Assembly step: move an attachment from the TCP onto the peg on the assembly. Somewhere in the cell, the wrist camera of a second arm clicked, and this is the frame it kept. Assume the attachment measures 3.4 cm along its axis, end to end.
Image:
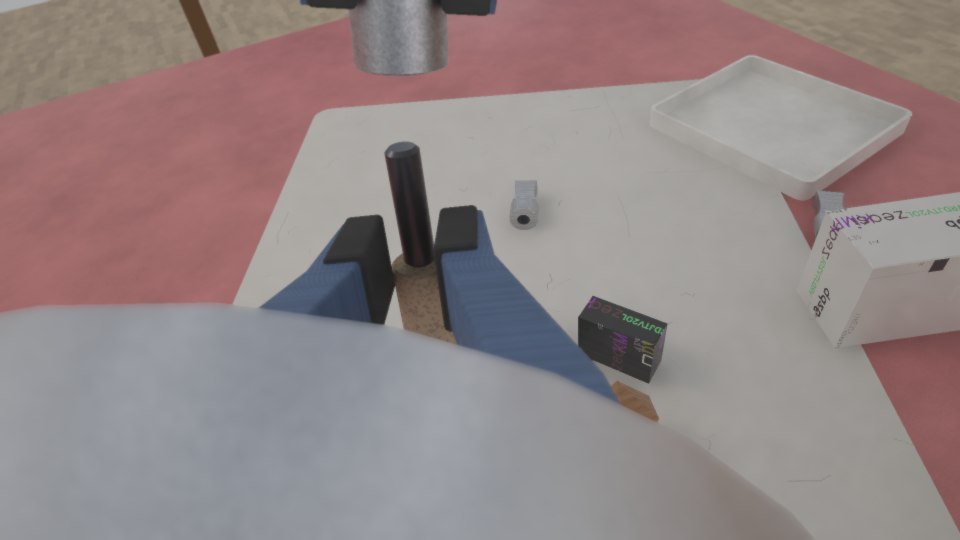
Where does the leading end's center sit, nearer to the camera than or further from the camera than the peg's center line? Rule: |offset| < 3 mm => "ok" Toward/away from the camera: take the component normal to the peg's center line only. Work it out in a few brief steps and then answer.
Leading end at (401, 65), peg at (401, 146)
Gap along the axis ≈ 16.5 mm
Pushed straight on, it lands at (414, 146)
Its miss has a component of 1.3 px nearer to the camera
Scale that way ≈ 1.72 px/mm
Offset = 1.3 / 1.72 = 0.8 mm
Answer: ok
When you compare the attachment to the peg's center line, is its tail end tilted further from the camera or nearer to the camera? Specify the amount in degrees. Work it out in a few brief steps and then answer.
Leading end at (401, 65)
10 mm back along its center line: (398, 9)
If it were straight, that would be at (393, 9)
The difference has a component of 0.2 px further from the camera
At about 0.92 px/mm, that's 0.2 / 0.92 = 0.2 mm
Its tail end leans asin(0.2 / 10) = 1° that way, so its leading end points nearer to the camera
Answer: Further, 1 deg
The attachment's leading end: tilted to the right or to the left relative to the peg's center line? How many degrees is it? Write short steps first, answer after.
Leading end at (401, 65)
10 mm back along its center line: (398, 9)
If it were straight, that would be at (393, 9)
The difference has a component of 5.1 px to the right
At about 5.44 px/mm, that's 5.1 / 5.44 = 0.9 mm
Its tail end leans asin(0.9 / 10) = 5° that way, so its leading end points to the left
Answer: Left, 5 deg
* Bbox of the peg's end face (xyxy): [387, 141, 414, 151]
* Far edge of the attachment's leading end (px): (399, 55)
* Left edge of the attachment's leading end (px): (354, 66)
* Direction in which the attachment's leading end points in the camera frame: [0.00, 0.86, 0.51]
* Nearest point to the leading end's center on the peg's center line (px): (387, 65)
